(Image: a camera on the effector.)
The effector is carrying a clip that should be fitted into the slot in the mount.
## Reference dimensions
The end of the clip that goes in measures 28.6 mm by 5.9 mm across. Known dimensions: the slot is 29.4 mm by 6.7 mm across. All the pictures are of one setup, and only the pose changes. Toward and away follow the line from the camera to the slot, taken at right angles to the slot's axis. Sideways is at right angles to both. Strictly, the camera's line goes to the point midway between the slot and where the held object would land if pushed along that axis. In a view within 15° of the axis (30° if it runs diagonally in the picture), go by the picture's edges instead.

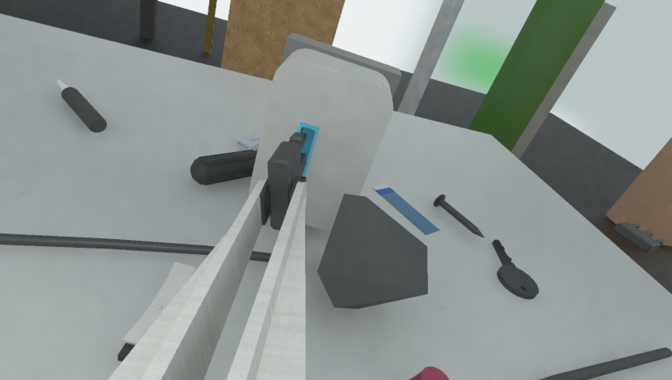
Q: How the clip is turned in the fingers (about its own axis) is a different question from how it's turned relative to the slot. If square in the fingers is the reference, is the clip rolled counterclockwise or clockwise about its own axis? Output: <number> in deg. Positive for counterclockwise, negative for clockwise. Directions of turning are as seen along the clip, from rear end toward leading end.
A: 0
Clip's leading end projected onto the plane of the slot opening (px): (301, 156)

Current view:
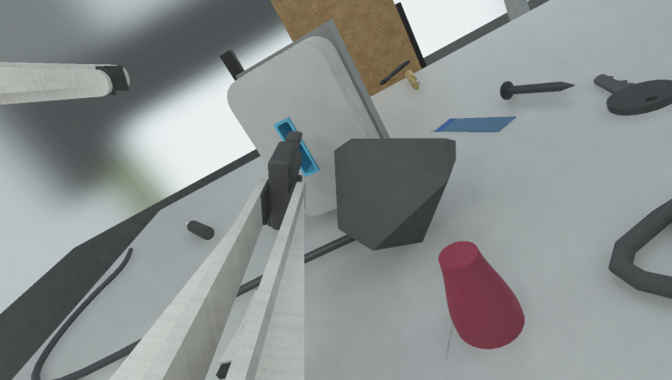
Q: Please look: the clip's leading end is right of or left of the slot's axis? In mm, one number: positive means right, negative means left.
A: 3.1
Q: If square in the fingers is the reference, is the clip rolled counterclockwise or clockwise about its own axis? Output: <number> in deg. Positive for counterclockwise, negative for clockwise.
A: 0
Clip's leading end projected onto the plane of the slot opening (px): (302, 146)
